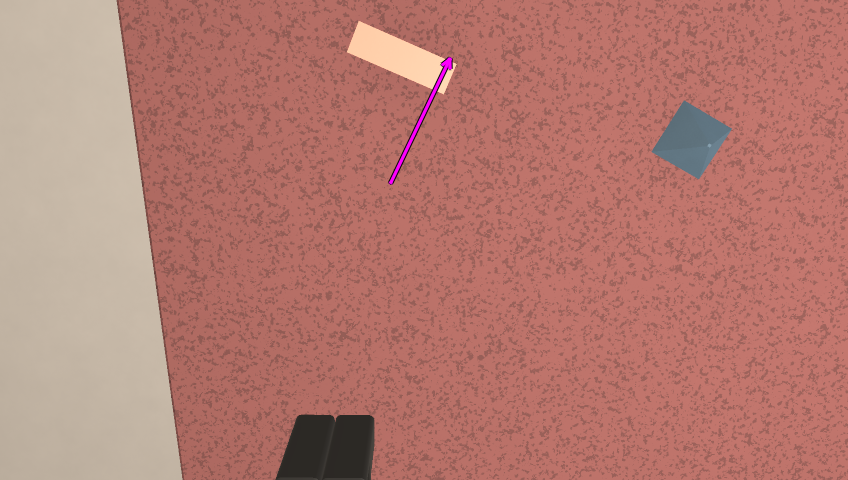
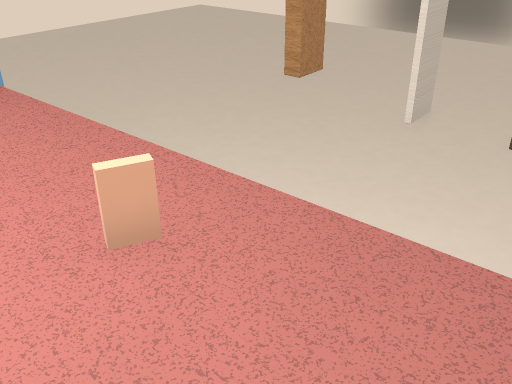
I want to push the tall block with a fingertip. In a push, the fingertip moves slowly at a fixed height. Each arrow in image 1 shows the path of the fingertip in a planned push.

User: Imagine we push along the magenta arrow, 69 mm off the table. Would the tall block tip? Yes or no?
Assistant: Yes
